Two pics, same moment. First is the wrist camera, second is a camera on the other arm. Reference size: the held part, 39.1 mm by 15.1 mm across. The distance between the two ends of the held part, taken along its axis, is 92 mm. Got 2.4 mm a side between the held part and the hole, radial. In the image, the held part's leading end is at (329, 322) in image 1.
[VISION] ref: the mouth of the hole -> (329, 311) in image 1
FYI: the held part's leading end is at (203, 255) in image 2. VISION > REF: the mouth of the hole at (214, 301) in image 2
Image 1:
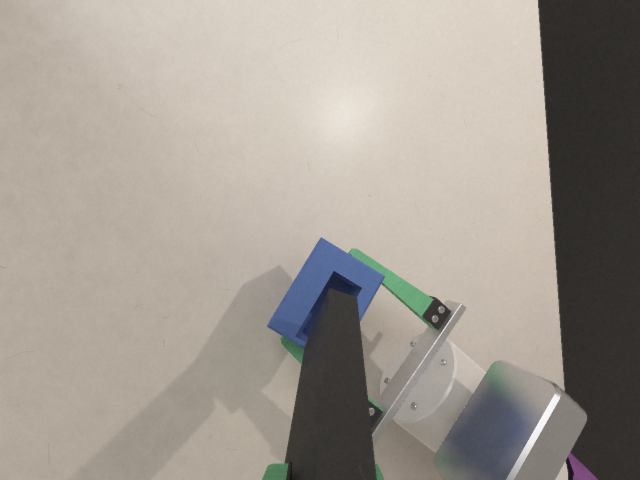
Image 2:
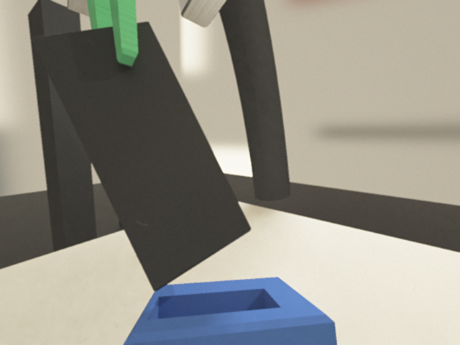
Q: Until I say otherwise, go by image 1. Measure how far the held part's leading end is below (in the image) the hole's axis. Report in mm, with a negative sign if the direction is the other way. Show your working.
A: Tip at (329, 322), hole at (329, 311)
Gap along the axis ≈ 16.7 mm
Pushed straight in, it lands at (326, 318)
Its miss has a component of 6.6 px toward the bottom of the picture
Scale that way ≈ 1.74 px/mm
Offset = 6.6 / 1.74 = 3.8 mm
Final answer: 3.8
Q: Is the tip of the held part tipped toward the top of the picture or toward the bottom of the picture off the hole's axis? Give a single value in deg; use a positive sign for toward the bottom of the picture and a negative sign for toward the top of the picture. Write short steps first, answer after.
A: Tip at (329, 322)
50 mm back along its center line: (325, 399)
If it were straight, that would be at (346, 343)
The difference has a component of 60.4 px toward the bottom of the picture
At about 2.84 px/mm, that's 60.4 / 2.84 = 21.3 mm
Its tail end leans asin(21.3 / 50) = 25° that way, so its tip points toward the top of the picture
Final answer: -25
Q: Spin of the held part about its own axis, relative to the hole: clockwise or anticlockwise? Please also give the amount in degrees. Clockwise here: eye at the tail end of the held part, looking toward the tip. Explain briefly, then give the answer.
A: Across its tip, its midline runs from (317, 318) to (341, 326)
Matched to the hole, that would run from (319, 316) to (340, 328)
So it's rolled about 12° anticlockwise
Final answer: Anticlockwise, 12°
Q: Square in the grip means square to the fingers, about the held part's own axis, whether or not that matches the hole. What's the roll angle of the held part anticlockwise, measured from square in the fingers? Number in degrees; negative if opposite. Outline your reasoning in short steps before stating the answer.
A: Across its tip, its midline runs from (317, 318) to (341, 326)
Square in the fingers, that would run from (317, 322) to (342, 322)
So it's rolled about 21° clockwise
Final answer: -21
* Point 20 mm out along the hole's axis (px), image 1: (333, 316)
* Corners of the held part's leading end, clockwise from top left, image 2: (156, 279), (237, 229), (250, 231), (156, 291)
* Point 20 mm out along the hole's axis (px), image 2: (214, 245)
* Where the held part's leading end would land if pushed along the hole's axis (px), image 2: (203, 303)
